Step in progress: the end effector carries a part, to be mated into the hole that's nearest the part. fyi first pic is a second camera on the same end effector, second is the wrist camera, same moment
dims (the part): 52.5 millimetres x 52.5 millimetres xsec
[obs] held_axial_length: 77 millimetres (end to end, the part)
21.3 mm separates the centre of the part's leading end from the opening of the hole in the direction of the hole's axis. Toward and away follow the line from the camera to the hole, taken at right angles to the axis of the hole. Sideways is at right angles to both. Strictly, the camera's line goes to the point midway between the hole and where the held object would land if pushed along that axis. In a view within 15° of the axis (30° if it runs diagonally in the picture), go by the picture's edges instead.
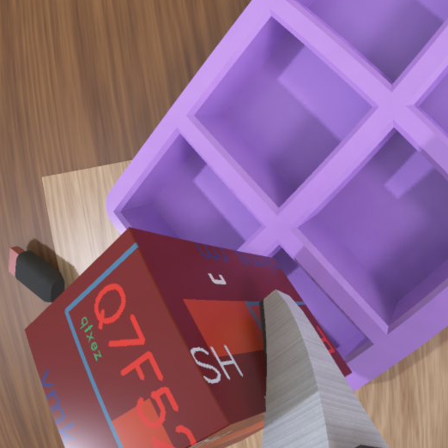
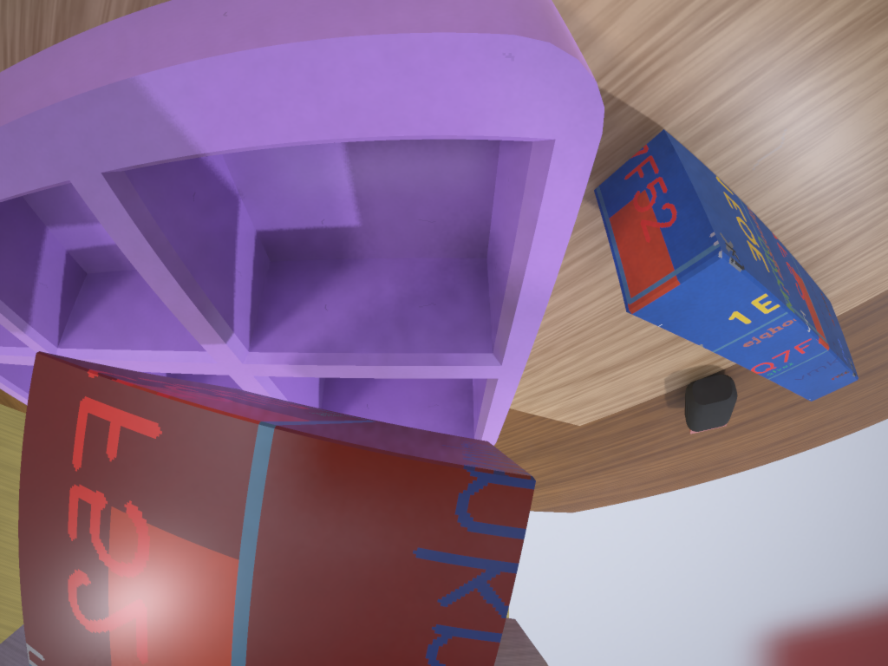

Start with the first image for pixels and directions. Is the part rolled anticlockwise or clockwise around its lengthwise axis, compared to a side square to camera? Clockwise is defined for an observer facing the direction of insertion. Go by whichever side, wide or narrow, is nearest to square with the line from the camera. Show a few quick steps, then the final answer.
Across its leading end, its midline runs from [226, 298] to [294, 410]
Square to the camera, that would run from [247, 287] to [270, 418]
So it's rolled about 23° anticlockwise
Answer: anticlockwise
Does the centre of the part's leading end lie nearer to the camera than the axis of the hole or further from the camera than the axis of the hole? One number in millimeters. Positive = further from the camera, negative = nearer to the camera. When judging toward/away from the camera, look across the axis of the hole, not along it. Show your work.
The first image: leading end at [258, 352], hole at [277, 331]
The second image: leading end at [312, 414], hole at [339, 288]
Let g be the gap along the axis, d the offset away from the first image's camera, and s the offset to the right in the first image
s ≈ 0.7 mm
In the first image it looks 10.8 mm out along the axis: 0.56 g + 0.83 d = 10.8
In the second image it looks 17.6 mm out along the axis: 0.83 g - 0.22 d - 0.51 s = 17.6
Solving: g = 21.3 mm, d = -1.3 mm
Answer: -1.3
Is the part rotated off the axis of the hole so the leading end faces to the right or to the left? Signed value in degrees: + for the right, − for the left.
17
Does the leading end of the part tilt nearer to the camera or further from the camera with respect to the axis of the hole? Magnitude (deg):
further, 13°
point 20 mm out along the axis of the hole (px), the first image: [256, 352]
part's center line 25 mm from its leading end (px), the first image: [221, 359]
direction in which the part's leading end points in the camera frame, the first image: [0.58, 0.34, 0.74]
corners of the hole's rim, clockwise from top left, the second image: [117, 180], [535, 152], [493, 361], [247, 360]
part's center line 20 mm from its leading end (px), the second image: [289, 550]
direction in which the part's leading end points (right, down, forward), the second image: [0.18, -0.97, 0.17]
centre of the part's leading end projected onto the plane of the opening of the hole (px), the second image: [330, 286]
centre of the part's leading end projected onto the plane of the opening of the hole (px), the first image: [280, 330]
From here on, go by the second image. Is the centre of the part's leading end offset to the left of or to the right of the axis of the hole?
left
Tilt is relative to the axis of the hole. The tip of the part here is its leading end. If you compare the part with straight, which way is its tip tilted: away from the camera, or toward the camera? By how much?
Toward the camera, 21 degrees
